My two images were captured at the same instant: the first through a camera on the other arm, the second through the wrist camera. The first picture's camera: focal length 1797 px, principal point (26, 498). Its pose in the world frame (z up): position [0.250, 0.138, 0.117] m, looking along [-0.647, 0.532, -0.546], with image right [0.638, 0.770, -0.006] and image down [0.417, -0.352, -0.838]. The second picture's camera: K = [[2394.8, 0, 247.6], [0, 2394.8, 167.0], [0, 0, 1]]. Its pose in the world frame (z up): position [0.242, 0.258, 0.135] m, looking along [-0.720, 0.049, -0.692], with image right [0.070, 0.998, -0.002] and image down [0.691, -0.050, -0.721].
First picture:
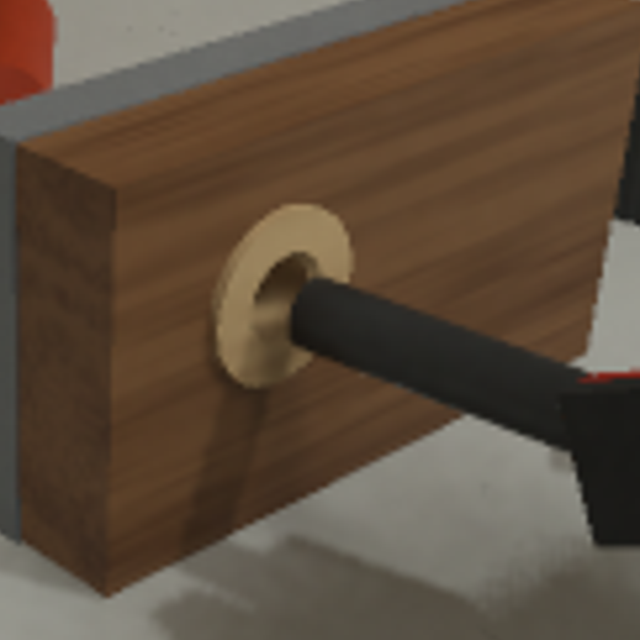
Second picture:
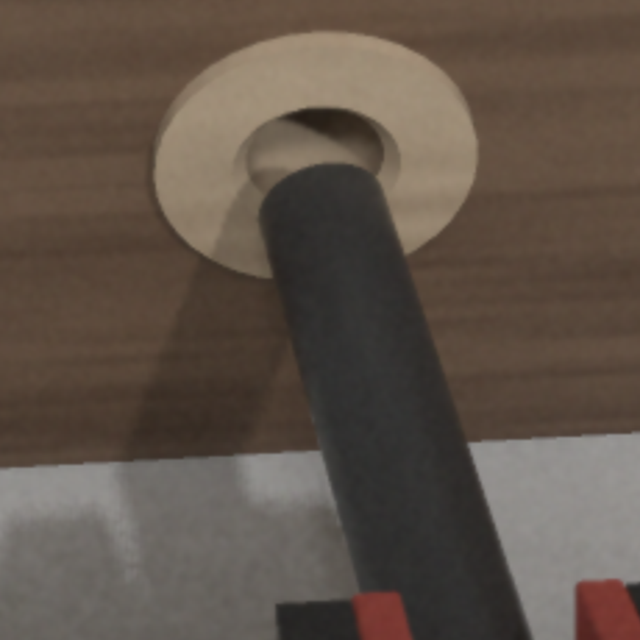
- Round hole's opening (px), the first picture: (286, 298)
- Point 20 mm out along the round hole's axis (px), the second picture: (348, 411)
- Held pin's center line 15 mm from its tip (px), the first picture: (431, 357)

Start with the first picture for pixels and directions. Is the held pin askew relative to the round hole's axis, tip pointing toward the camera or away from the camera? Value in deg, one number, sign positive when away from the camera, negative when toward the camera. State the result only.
-5.8

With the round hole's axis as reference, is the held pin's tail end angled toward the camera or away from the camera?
Away
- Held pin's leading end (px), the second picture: (321, 210)
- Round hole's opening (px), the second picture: (316, 169)
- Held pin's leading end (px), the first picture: (310, 311)
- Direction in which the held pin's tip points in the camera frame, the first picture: [-0.73, -0.37, 0.58]
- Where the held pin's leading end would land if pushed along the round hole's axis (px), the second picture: (316, 171)
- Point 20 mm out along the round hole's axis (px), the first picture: (432, 367)
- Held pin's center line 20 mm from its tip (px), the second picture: (396, 456)
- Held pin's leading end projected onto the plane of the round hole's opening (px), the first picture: (286, 300)

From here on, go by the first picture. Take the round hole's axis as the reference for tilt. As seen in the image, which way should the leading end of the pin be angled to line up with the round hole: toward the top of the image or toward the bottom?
top

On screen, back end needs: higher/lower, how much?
Lower, 3.8°
